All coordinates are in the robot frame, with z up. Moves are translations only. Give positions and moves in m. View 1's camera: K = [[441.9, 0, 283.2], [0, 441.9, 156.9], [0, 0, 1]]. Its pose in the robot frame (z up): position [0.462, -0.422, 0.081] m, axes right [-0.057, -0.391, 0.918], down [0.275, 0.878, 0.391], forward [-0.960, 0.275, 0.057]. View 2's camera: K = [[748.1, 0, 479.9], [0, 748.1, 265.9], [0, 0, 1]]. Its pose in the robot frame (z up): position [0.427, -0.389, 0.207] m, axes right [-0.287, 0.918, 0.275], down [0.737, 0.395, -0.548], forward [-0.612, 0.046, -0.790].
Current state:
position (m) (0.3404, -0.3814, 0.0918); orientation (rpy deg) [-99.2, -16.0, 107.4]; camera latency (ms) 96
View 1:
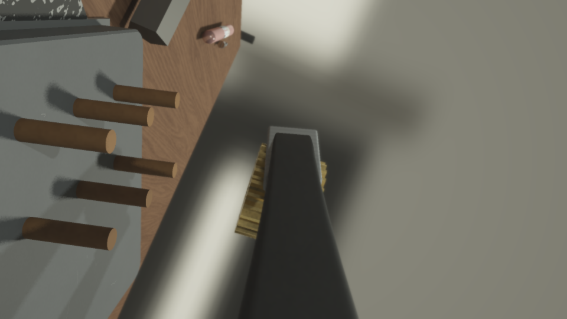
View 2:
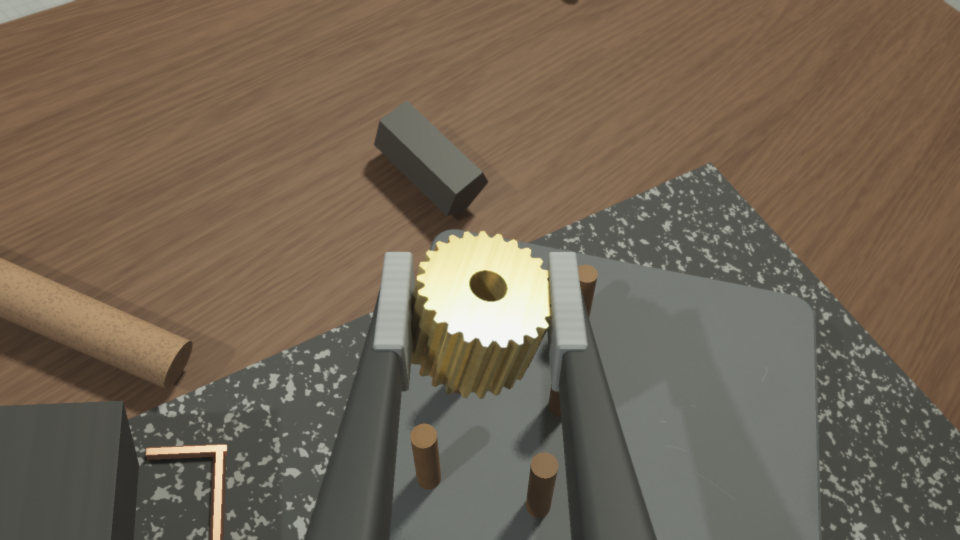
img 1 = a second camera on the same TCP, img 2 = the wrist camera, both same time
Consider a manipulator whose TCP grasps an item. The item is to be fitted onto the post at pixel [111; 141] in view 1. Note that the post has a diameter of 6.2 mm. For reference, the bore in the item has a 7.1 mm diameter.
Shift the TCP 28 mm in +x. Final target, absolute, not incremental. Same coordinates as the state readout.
(0.3684, -0.3814, 0.0918)

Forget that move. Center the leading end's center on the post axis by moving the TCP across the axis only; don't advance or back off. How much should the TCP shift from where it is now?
(0.0056, -0.0092, -0.0028)
